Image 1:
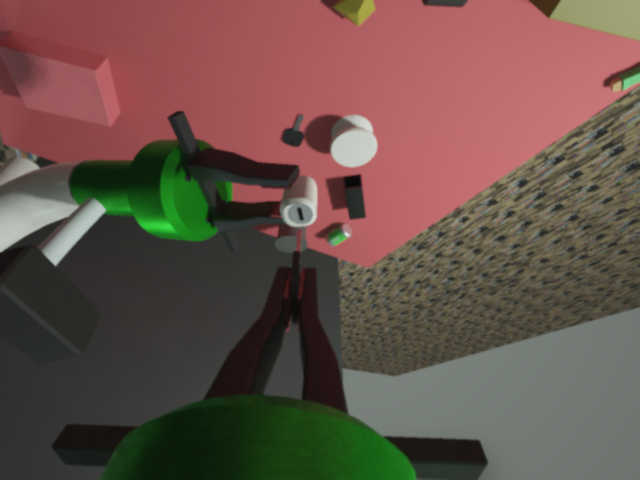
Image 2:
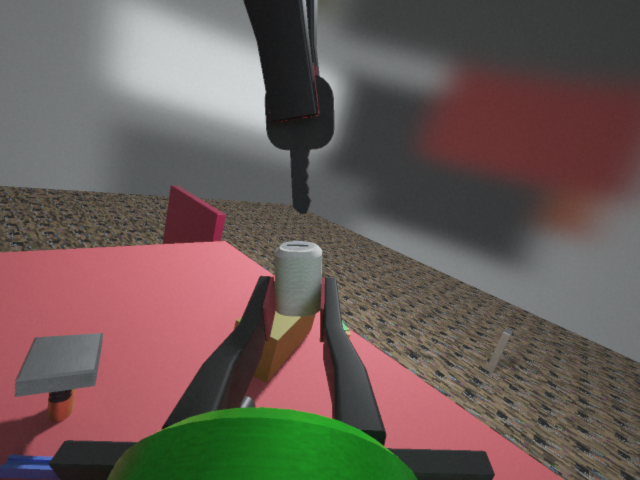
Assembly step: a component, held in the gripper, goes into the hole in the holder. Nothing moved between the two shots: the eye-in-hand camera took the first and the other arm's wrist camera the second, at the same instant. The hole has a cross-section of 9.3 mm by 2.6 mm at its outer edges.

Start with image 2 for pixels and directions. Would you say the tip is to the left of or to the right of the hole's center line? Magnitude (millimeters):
2.5 mm right
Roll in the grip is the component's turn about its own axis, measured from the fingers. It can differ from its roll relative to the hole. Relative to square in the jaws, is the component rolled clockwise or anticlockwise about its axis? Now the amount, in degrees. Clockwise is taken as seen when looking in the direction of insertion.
0°
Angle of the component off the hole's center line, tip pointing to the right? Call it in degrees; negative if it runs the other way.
3
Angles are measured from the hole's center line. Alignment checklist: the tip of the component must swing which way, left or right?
left
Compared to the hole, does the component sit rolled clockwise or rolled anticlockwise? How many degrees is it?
10° clockwise
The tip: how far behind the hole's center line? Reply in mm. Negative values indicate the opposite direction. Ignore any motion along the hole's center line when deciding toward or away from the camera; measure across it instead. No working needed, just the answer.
-0.2
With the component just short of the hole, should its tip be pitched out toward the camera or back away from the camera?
Back away from the camera
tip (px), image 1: (299, 233)
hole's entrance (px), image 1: (300, 214)
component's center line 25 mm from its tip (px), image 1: (297, 264)
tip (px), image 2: (303, 213)
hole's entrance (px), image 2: (297, 245)
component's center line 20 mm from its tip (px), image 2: (301, 165)
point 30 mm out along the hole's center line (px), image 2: (298, 175)
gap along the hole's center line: 14.1 mm
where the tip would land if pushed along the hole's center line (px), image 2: (303, 245)
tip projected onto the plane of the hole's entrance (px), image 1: (301, 217)
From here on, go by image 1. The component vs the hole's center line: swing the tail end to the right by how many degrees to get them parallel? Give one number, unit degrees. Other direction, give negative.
-1
